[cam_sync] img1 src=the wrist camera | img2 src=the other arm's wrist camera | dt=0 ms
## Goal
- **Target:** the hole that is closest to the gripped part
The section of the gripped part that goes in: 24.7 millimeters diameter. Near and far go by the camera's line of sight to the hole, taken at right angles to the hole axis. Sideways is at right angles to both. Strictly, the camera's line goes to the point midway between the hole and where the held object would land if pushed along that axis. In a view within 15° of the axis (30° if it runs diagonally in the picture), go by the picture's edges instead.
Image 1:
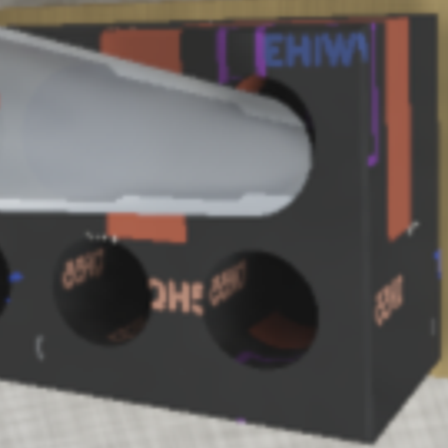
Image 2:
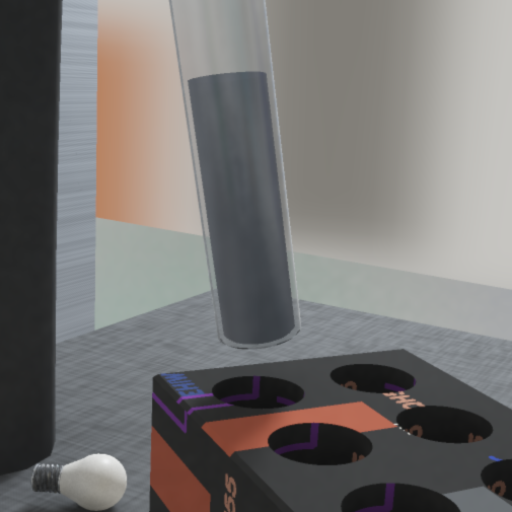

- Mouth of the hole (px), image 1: [253, 136]
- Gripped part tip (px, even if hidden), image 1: [253, 155]
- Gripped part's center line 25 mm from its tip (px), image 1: [205, 149]
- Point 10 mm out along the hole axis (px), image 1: [237, 141]
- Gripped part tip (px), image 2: [260, 334]
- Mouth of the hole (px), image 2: [258, 391]
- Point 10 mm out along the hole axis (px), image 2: [260, 359]
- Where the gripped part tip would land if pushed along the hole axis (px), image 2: [257, 384]
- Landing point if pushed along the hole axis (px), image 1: [278, 145]
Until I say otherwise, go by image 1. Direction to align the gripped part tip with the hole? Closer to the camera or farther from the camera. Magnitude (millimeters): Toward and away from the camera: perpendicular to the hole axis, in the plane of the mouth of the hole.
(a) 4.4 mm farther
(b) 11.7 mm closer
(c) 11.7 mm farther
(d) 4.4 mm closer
a
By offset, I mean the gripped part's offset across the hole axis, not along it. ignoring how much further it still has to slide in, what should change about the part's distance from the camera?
make it farther
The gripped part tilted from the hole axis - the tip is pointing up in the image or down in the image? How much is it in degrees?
10.2° down
